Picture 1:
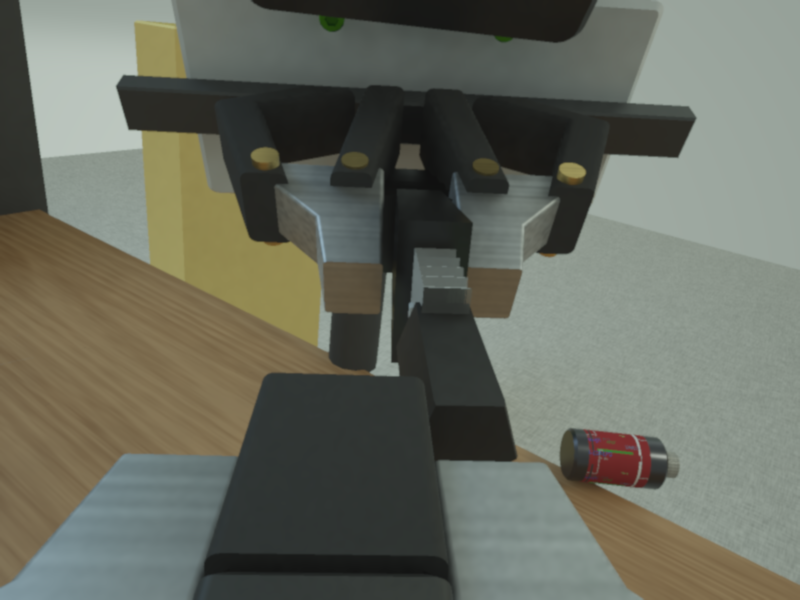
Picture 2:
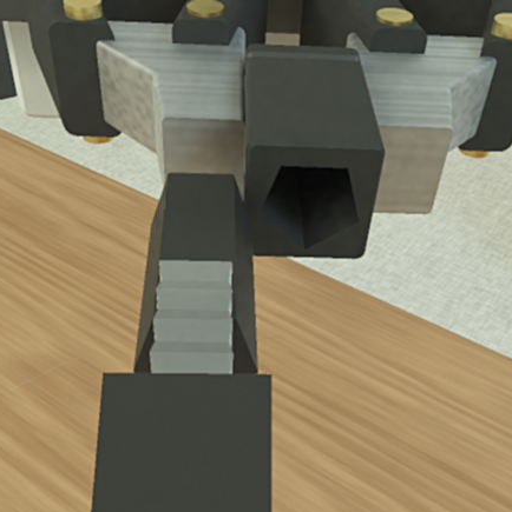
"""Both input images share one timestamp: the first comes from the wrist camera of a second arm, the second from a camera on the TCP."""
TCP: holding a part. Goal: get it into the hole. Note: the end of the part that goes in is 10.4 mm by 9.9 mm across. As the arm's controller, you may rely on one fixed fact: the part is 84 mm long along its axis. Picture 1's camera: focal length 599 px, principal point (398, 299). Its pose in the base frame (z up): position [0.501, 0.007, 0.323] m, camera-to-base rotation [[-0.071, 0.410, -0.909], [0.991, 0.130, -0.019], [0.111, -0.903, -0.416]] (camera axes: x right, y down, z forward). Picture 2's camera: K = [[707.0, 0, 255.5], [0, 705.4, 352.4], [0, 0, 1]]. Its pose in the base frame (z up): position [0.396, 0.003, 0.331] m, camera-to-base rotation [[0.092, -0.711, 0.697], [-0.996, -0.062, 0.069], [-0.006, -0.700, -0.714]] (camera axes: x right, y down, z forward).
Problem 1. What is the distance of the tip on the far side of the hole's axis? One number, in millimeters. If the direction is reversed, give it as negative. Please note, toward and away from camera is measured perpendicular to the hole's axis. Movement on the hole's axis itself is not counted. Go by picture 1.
2

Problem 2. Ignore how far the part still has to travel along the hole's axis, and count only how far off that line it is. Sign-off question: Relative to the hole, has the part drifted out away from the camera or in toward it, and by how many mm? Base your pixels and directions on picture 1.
Out away from the camera, 2 mm

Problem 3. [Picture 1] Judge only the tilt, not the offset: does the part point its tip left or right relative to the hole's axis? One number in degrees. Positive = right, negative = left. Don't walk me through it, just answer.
1

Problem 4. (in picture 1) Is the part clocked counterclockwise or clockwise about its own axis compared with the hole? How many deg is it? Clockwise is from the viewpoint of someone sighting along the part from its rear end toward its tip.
0°

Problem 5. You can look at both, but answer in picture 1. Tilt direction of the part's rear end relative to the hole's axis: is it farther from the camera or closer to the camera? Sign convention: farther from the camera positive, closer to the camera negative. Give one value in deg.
0
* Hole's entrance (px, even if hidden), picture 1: (342, 440)
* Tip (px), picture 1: (465, 444)
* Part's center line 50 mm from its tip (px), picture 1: (419, 253)
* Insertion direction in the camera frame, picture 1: [0.03, 0.41, -0.91]
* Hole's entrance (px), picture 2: (309, 205)
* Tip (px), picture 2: (201, 209)
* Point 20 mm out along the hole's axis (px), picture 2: (325, 343)
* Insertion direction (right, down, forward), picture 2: [-0.01, -0.72, 0.70]
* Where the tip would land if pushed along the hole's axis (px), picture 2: (201, 206)
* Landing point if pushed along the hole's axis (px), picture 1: (466, 447)

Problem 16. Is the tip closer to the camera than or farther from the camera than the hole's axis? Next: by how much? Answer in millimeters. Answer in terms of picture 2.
0 mm
